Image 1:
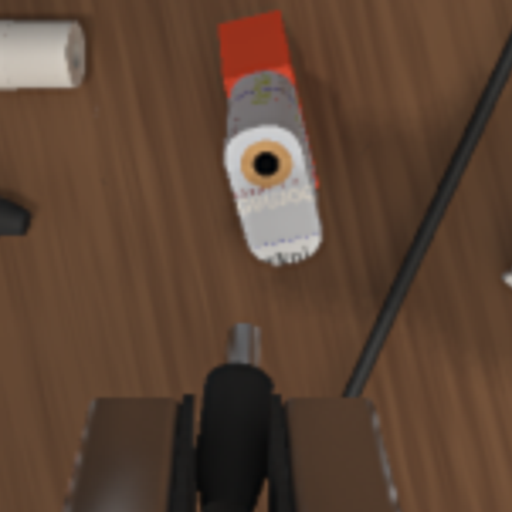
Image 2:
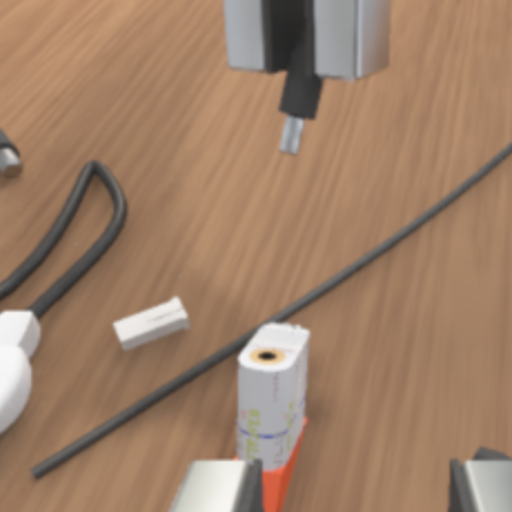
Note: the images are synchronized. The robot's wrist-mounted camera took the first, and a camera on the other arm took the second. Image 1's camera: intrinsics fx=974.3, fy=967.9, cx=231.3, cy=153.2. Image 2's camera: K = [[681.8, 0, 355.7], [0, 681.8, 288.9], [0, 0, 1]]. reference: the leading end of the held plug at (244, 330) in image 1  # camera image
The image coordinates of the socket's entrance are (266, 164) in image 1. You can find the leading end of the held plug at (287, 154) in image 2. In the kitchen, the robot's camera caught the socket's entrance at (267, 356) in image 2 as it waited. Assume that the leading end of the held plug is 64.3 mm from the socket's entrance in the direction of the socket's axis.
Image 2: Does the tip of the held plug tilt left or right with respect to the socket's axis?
left
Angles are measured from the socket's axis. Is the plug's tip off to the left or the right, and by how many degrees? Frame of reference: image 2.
The left, 10°
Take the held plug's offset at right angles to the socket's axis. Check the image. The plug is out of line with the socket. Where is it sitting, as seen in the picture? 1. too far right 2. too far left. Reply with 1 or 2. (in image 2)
1
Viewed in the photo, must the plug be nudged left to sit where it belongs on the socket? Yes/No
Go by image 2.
Yes
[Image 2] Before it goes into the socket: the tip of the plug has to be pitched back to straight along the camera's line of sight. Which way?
Away from the lens
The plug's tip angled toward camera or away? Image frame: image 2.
toward
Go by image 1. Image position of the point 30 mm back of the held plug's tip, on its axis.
(228, 495)
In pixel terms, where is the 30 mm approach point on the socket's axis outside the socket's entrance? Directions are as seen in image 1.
(267, 228)
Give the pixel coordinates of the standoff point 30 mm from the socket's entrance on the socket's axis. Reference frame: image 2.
(270, 267)
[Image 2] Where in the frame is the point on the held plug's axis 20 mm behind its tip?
(303, 83)
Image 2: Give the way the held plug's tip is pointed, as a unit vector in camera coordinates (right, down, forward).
[-0.24, 0.96, 0.16]
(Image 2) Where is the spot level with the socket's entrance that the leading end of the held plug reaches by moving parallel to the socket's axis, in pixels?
(278, 359)
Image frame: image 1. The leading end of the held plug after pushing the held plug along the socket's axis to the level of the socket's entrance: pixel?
(248, 165)
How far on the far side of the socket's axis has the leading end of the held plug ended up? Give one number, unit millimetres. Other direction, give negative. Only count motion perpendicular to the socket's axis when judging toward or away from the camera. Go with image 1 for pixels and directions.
0
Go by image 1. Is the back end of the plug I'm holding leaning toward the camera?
No.
